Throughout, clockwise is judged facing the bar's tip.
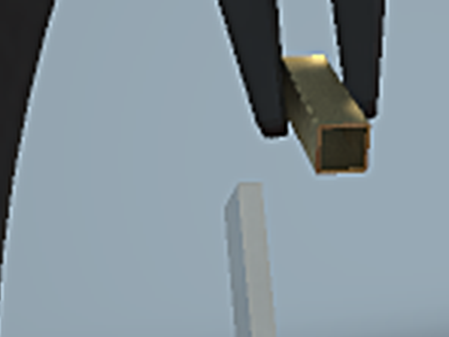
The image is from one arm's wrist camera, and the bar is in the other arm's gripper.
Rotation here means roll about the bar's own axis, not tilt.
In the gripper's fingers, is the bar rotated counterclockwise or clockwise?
clockwise
